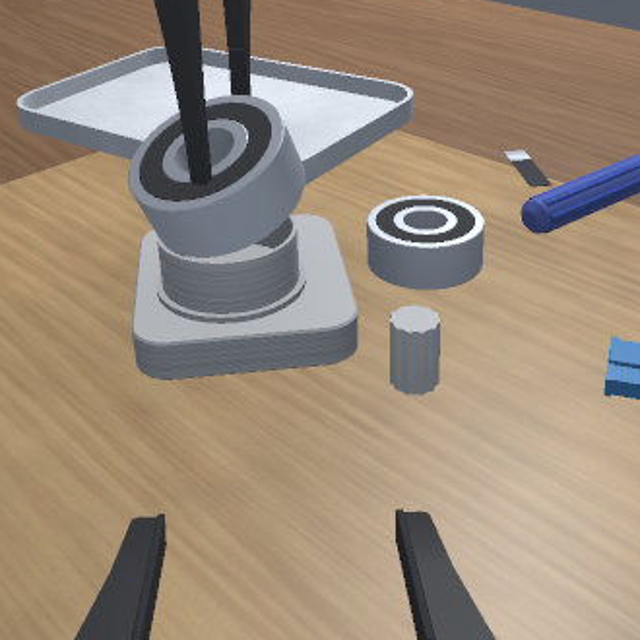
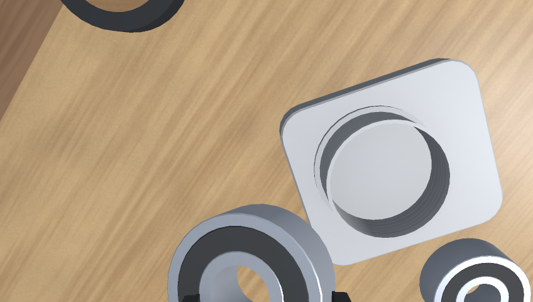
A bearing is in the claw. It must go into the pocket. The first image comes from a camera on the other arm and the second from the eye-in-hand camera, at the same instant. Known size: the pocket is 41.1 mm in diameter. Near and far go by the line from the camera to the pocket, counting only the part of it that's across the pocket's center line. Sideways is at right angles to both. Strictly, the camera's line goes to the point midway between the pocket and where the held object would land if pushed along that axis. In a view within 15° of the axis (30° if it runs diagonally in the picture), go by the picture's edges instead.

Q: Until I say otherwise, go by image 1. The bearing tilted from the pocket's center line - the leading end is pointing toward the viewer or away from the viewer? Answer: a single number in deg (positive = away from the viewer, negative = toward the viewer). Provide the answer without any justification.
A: +15.7
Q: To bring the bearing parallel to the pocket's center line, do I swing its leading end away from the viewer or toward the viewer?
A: toward
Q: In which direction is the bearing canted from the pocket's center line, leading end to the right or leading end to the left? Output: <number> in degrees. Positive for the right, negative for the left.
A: +17.9
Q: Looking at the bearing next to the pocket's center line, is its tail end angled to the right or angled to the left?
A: left
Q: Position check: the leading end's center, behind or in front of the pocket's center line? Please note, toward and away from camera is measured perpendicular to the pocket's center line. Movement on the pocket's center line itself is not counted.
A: in front
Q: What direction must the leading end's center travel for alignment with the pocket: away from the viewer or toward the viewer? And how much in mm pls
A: away, 46.7 mm
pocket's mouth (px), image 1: [226, 228]
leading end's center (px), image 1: [229, 196]
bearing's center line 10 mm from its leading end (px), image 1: [214, 168]
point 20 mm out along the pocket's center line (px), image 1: [221, 169]
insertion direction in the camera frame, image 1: [0.05, 0.90, 0.43]
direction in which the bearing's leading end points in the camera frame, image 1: [0.33, 0.69, 0.64]
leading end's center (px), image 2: [262, 277]
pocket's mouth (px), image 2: [390, 182]
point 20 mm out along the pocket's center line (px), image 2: [409, 203]
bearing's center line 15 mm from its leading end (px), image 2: [241, 295]
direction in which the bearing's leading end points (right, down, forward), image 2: [0.33, -0.02, 0.94]
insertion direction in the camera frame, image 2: [-0.01, -0.24, 0.97]
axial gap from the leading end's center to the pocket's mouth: 32.8 mm
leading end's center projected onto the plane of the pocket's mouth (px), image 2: [262, 227]
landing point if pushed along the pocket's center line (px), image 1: [238, 307]
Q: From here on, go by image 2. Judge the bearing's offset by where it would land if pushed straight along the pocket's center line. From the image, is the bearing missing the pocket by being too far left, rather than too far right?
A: Yes
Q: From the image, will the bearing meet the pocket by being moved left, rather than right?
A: No
